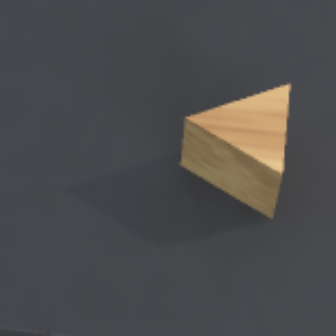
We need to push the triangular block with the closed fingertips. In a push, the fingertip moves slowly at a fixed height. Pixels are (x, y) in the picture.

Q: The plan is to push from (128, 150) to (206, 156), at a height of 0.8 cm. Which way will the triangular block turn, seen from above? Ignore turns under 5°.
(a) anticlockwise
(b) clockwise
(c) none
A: c
